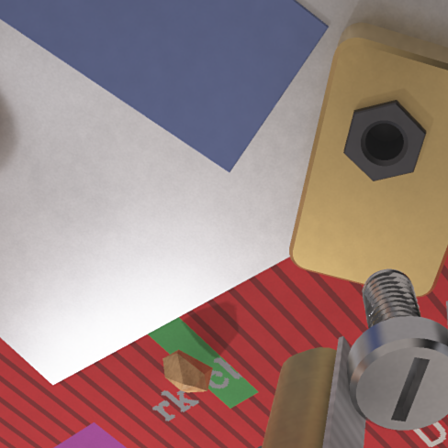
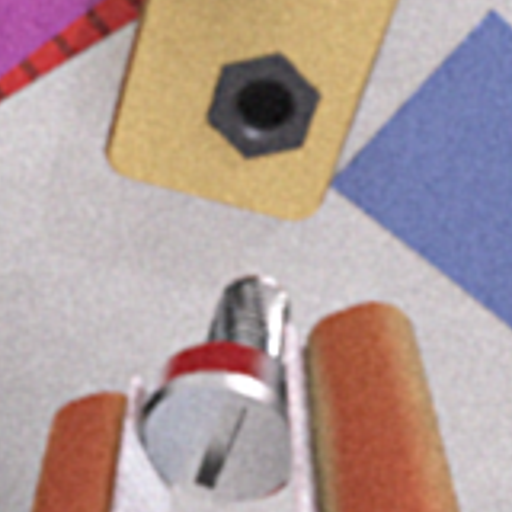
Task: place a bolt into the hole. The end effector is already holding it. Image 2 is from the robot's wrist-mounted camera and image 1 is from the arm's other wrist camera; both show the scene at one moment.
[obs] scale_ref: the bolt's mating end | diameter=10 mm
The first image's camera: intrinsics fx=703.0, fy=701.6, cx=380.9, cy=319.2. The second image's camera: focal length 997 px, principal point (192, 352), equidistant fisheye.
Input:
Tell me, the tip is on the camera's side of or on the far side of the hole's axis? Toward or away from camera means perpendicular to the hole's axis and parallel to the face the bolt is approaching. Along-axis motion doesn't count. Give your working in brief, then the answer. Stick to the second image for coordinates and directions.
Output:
The second image: tip at (254, 304), hole at (263, 109)
The first image: tip at (387, 289), hole at (384, 143)
Let g be the gap along the axis, d the offset away from the second image's camera, and s the offset to the right in the second image
s ≈ -3.1 mm
In the second image it looks 26.1 mm out along the axis: 0.36 g + 0.93 d + 0.02 s = 26.1
In the first image it looks 27.1 mm out along the axis: 0.35 g - 0.92 d + 0.16 s = 27.1
Solving: g = 75.7 mm, d = -1.2 mm
So: Camera's side

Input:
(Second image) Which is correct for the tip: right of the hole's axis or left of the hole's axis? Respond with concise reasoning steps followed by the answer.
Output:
Tip at (254, 304), hole at (263, 109)
Gap along the axis ≈ 75.9 mm
Pushed straight in, it lands at (247, 106)
Its miss has a component of 15.3 px left
Scale that way ≈ 4.95 px/mm
Offset = 15.3 / 4.95 = 3.1 mm
So: Left

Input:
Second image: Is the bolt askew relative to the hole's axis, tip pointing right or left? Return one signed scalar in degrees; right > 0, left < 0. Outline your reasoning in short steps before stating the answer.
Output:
Tip at (254, 304)
30 mm back along its center line: (219, 446)
If it were straight, that would be at (258, 448)
The difference has a component of 39.4 px left
At about 9.01 px/mm, that's 39.4 / 9.01 = 4.4 mm
Its tail end leans asin(4.4 / 30) = 8° that way, so its tip points right
So: 8
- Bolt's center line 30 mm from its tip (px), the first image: (409, 390)
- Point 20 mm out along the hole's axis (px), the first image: (381, 171)
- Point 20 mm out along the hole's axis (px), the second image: (266, 147)
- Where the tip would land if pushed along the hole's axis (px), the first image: (395, 145)

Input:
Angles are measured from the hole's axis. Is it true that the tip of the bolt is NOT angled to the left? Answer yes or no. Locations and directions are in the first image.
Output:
no
